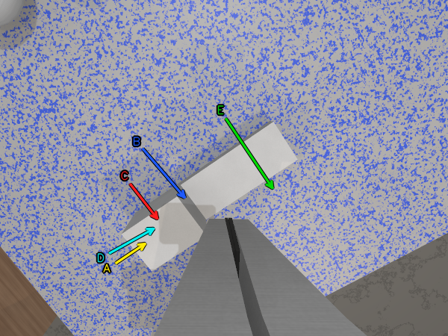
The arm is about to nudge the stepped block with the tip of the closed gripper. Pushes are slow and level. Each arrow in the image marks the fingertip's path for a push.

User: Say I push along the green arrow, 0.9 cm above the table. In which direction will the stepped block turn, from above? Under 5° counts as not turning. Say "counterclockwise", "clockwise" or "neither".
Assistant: clockwise
